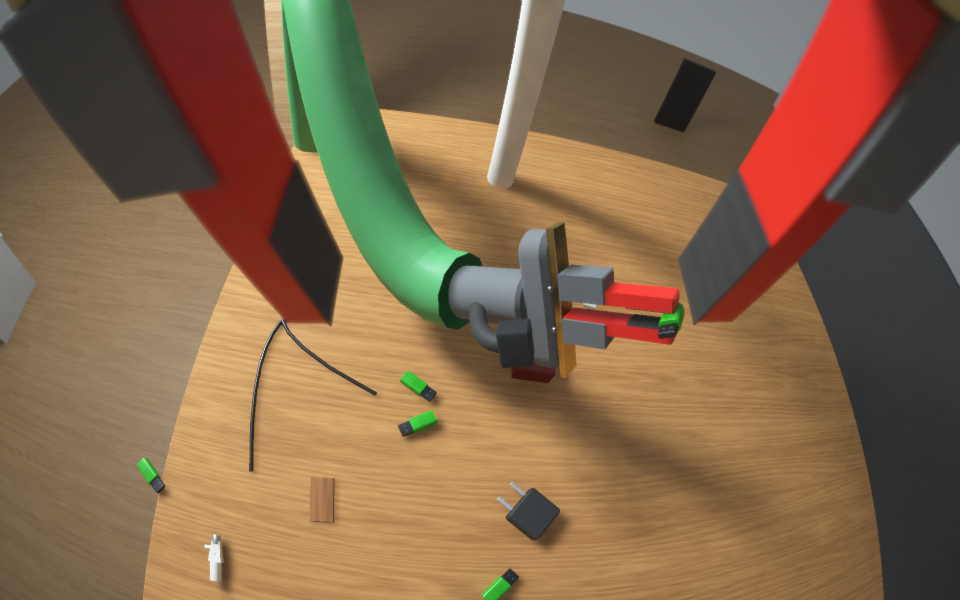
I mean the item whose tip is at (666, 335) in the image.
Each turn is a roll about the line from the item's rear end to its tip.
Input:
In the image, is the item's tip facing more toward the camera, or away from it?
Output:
Toward

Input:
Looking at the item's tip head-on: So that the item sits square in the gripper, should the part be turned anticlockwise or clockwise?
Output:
Clockwise
